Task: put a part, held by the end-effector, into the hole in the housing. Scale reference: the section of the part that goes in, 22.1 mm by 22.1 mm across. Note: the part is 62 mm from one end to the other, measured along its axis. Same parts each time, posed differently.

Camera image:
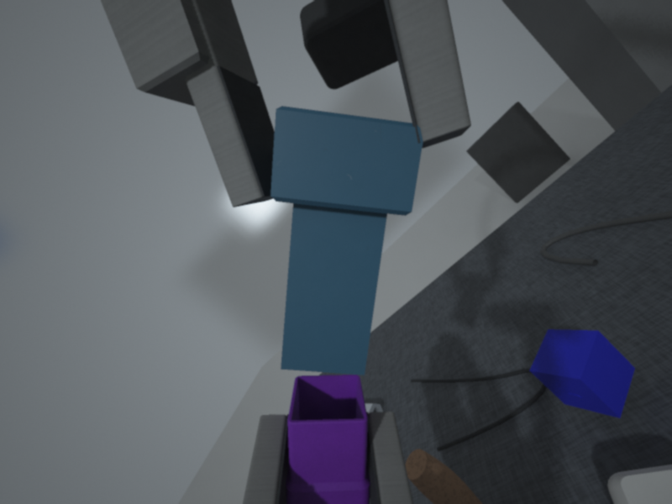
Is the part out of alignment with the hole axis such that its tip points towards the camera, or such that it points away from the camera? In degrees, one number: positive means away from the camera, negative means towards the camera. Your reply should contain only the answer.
0
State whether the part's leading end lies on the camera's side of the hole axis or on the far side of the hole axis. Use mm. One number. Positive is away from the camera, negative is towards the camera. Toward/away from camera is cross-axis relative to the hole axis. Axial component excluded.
-14
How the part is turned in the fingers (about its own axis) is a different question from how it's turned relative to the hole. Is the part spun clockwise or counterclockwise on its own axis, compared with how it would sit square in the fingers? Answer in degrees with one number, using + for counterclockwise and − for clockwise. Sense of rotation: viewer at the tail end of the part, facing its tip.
21
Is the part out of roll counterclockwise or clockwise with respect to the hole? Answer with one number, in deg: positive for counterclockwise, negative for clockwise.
0
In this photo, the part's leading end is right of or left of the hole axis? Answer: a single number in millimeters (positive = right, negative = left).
-1
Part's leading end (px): (323, 351)
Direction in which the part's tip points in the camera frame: [-0.11, 0.97, 0.21]

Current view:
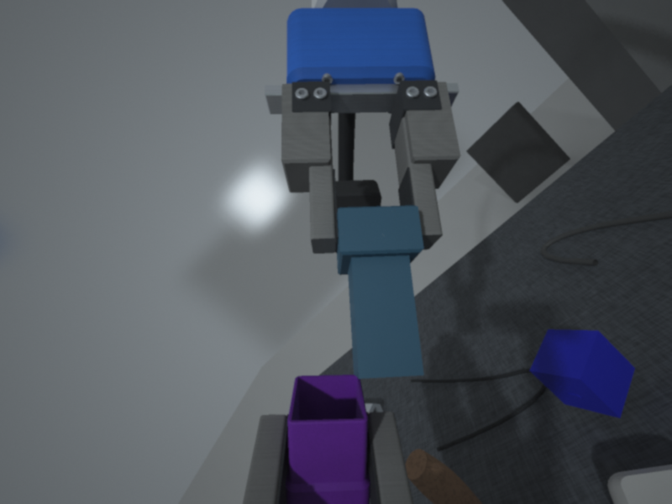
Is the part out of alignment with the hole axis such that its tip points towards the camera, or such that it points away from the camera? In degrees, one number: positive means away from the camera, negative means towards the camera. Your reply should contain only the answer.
-29
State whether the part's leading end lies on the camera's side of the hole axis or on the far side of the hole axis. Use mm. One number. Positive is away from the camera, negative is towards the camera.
6
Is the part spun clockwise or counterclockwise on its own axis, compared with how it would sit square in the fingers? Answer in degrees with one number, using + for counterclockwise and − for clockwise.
0
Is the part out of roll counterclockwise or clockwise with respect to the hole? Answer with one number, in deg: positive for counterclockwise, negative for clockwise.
0
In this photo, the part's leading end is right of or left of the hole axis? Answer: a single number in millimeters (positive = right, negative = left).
21
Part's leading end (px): (385, 374)
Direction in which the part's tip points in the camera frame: [0.05, 0.96, -0.29]

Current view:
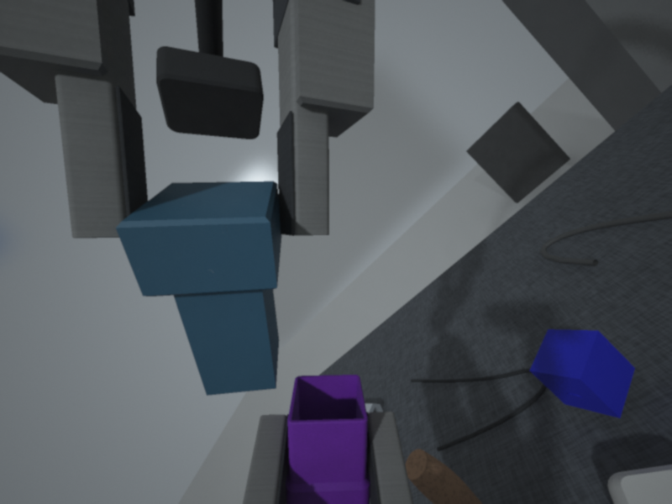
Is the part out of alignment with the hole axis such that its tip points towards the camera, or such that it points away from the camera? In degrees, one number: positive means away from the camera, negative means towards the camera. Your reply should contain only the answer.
18
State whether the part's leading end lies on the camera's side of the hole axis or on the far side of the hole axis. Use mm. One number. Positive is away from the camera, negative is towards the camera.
7
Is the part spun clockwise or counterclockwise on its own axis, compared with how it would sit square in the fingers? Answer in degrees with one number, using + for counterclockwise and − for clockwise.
-13
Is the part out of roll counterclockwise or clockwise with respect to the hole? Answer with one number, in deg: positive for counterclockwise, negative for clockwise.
5
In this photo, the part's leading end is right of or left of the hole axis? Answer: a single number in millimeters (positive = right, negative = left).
-28
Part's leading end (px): (246, 365)
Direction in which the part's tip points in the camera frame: [-0.02, 0.86, 0.51]

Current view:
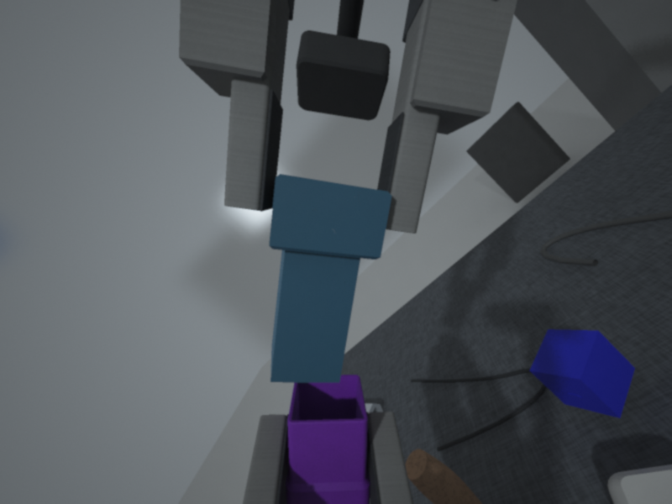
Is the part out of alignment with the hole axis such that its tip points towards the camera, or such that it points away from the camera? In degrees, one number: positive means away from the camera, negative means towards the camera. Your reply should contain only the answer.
1
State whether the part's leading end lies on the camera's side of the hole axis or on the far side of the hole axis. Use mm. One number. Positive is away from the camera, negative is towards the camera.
1
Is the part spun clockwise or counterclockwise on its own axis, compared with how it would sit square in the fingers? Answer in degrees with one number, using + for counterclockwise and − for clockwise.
9
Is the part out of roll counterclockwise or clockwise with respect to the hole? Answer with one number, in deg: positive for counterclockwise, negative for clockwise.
9
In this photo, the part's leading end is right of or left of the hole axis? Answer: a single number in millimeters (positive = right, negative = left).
-9
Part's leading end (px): (303, 362)
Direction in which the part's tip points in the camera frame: [-0.15, 0.96, 0.22]

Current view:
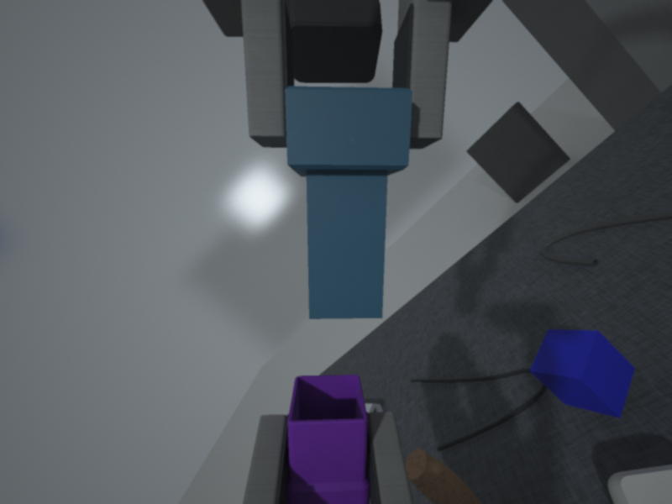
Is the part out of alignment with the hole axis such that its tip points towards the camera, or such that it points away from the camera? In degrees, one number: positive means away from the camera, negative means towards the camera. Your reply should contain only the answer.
0
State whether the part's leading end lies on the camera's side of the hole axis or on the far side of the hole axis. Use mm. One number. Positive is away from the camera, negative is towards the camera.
0
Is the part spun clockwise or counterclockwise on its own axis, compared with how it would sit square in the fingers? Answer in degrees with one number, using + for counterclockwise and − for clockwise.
0
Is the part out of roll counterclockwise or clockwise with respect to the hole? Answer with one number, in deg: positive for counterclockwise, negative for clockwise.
0
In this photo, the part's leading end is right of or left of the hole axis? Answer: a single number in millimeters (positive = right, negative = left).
6
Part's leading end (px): (343, 305)
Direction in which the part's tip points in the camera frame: [0.00, 0.98, 0.21]

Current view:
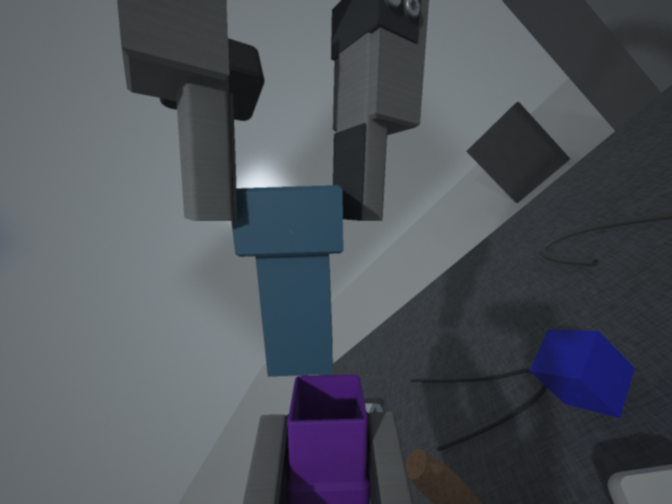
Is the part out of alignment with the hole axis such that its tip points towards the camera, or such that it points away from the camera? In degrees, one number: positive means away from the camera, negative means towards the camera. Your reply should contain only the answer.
2
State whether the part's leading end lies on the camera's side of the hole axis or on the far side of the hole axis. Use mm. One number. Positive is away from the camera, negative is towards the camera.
7
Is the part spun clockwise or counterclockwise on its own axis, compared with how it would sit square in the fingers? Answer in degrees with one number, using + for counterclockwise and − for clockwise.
-32
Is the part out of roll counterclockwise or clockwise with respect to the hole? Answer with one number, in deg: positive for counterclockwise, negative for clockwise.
-1
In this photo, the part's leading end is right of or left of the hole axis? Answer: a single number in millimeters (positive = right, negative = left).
-9
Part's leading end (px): (303, 357)
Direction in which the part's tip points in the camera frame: [0.03, 0.97, 0.25]

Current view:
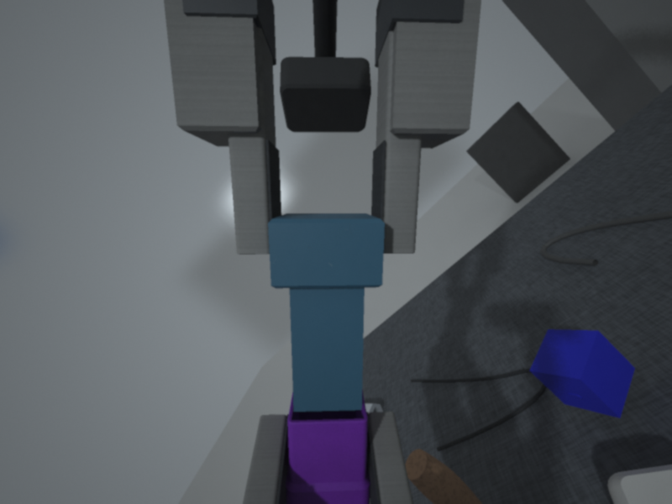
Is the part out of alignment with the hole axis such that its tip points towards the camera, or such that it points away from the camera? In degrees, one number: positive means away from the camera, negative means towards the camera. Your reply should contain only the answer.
0
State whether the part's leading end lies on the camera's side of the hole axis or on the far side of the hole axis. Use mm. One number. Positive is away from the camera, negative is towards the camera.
0
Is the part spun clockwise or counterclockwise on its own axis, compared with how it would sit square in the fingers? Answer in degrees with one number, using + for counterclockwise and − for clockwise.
0
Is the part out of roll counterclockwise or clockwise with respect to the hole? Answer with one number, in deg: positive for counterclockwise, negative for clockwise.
0
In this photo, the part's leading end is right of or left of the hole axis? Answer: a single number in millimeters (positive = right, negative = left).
0
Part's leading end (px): (327, 389)
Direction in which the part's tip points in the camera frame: [0.00, 0.98, 0.21]

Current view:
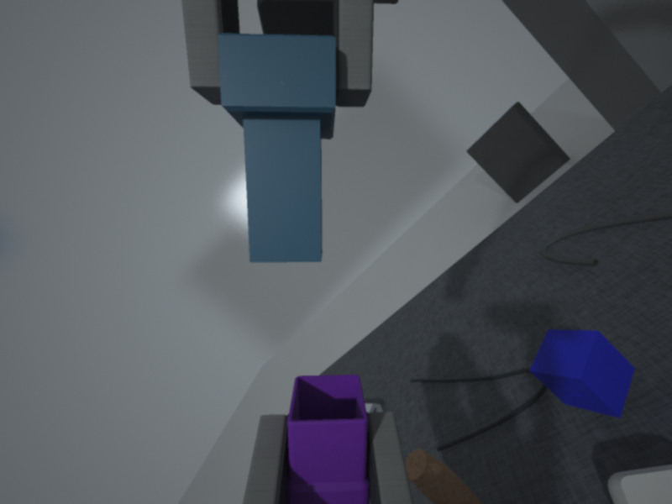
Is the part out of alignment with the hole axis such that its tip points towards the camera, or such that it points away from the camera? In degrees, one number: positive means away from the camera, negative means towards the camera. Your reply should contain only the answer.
-3
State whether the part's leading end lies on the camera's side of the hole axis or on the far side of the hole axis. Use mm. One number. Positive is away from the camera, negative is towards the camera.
8
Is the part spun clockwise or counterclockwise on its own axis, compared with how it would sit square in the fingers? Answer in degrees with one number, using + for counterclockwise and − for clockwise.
0
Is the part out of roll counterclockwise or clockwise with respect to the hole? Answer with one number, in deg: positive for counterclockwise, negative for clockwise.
0
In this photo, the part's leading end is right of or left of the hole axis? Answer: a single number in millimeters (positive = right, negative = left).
-12
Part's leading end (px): (290, 257)
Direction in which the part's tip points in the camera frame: [0.00, 0.99, 0.16]
